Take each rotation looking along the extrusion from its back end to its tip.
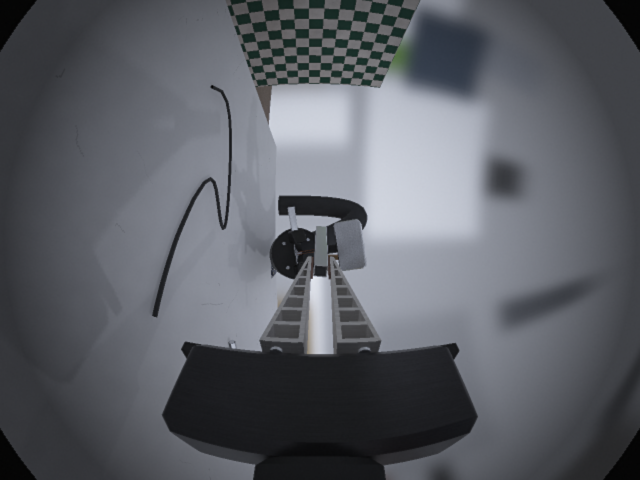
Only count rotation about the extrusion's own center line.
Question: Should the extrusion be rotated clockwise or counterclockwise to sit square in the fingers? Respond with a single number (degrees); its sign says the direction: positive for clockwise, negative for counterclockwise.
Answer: -6
